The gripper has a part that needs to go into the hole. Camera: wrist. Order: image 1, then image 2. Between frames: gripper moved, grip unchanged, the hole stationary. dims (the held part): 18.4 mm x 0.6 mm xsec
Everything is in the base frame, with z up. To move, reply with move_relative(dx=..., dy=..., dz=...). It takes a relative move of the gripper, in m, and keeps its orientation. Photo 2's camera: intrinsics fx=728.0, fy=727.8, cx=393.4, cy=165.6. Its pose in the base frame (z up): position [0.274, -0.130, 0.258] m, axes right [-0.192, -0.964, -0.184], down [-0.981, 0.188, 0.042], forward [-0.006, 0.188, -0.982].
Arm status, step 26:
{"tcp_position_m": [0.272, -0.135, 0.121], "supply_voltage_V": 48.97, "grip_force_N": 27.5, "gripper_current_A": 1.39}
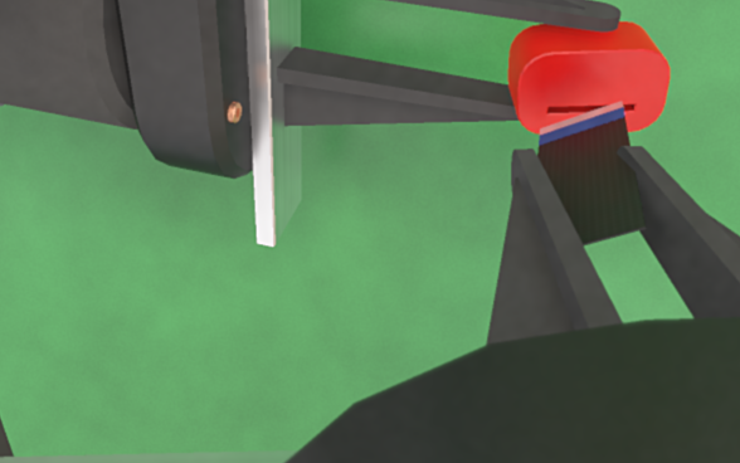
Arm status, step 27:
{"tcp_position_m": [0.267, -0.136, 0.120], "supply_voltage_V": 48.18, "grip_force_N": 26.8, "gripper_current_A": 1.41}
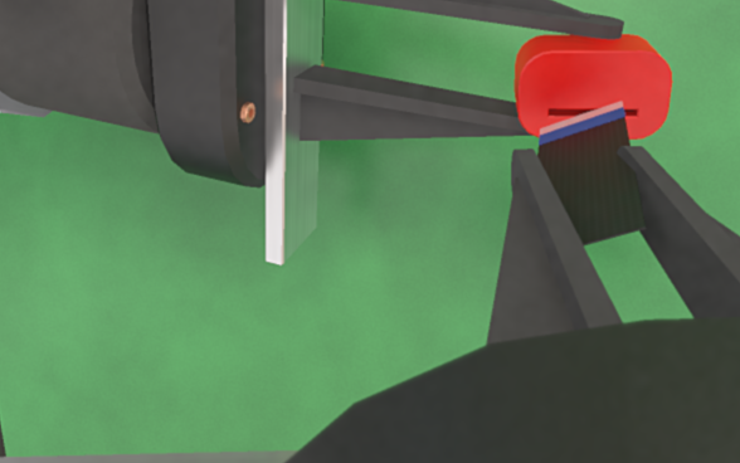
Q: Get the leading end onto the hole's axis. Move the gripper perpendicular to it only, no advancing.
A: move_relative(dx=-0.001, dy=-0.003, dz=-0.001)

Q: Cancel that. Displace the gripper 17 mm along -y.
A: move_relative(dx=0.000, dy=-0.017, dz=0.000)
